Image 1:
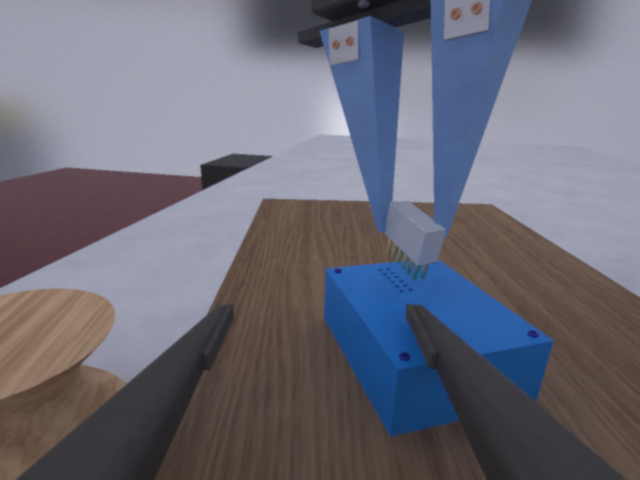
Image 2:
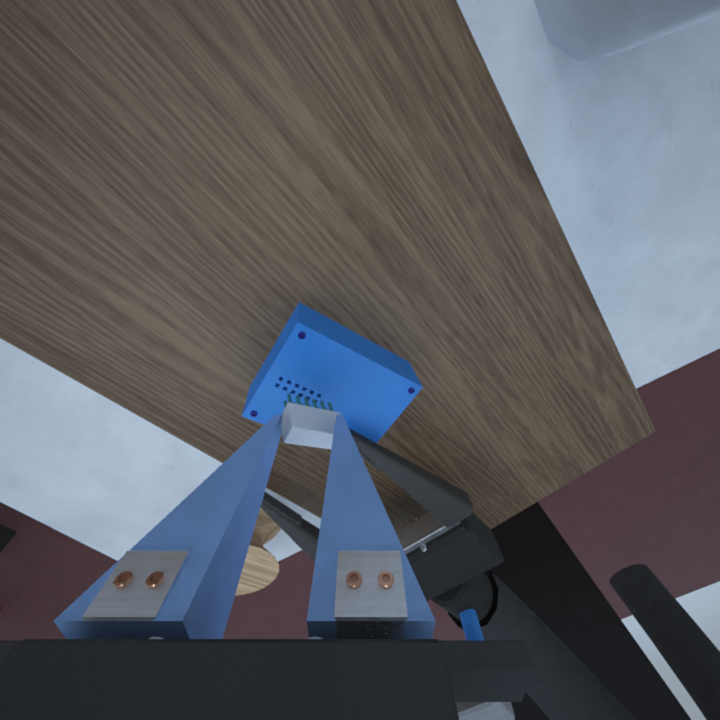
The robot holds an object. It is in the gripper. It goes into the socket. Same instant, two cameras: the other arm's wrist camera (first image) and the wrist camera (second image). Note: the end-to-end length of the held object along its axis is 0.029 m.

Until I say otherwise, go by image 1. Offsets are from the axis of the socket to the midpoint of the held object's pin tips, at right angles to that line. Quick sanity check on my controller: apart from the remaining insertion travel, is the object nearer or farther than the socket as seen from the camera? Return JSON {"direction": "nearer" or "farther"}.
{"direction": "nearer"}
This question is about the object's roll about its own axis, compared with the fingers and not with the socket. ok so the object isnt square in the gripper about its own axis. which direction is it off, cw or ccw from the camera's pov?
cw
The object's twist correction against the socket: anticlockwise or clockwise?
The twist correction is clockwise.
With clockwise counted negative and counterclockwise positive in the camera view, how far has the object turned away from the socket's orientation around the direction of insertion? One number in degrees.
+6°
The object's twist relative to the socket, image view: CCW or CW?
CCW
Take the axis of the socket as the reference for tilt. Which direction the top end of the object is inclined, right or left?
It is inclined to the right.
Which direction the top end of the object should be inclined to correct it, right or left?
It should be inclined to the left.
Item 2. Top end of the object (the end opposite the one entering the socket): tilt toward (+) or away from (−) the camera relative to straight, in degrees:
9°
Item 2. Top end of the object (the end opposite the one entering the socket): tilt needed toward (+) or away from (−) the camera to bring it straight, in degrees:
-9°
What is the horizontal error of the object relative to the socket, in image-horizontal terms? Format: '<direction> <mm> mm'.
right 4 mm
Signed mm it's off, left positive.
-4 mm
